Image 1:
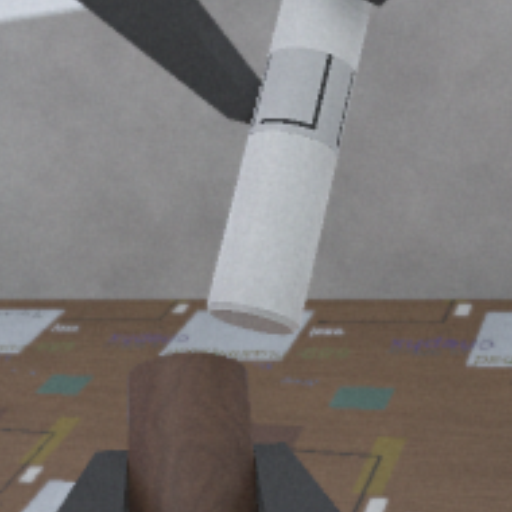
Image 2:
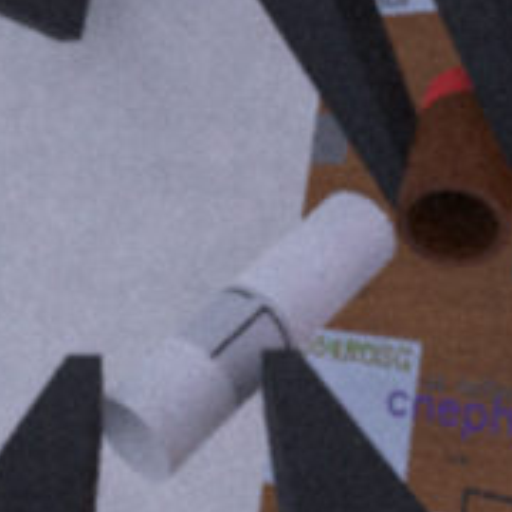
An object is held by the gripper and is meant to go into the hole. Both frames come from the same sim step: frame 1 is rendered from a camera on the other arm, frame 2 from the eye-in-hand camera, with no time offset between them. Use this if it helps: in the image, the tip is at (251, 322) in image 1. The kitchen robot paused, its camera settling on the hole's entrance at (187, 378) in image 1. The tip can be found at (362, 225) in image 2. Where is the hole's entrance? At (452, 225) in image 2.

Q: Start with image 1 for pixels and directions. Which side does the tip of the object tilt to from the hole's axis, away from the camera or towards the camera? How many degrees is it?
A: 16° away
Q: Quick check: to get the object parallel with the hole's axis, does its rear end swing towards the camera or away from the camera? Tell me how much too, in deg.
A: 16° away
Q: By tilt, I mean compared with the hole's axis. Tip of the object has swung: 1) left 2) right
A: 1
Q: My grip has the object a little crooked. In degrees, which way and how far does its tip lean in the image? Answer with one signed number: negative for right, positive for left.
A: 17°
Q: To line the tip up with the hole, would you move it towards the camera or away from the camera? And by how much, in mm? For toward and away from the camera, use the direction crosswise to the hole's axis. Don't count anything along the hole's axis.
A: 10 mm away
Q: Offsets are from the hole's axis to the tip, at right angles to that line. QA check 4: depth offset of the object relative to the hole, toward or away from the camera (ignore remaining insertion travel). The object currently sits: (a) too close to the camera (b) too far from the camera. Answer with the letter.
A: a
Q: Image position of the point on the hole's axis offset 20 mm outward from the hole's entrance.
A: (181, 265)
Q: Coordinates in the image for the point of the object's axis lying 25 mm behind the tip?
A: (288, 164)
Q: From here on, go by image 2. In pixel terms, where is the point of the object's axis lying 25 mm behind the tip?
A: (267, 313)
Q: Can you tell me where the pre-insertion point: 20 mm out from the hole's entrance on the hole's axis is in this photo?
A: (436, 311)
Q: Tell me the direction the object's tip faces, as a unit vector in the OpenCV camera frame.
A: [0.67, -0.47, 0.57]
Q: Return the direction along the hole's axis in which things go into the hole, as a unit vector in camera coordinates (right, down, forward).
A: [0.32, -0.57, 0.76]
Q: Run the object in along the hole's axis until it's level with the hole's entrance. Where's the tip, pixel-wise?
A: (366, 210)
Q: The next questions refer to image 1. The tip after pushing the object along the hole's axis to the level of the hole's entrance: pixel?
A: (253, 346)
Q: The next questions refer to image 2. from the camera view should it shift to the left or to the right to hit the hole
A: to the right
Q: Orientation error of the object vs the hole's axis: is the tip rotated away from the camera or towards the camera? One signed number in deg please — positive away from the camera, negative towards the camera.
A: -3
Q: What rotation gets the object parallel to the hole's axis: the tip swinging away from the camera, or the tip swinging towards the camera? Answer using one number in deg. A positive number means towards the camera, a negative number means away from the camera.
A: -3
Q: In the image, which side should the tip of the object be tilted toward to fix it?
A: Left
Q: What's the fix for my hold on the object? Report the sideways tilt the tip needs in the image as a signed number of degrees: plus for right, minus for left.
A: -23°
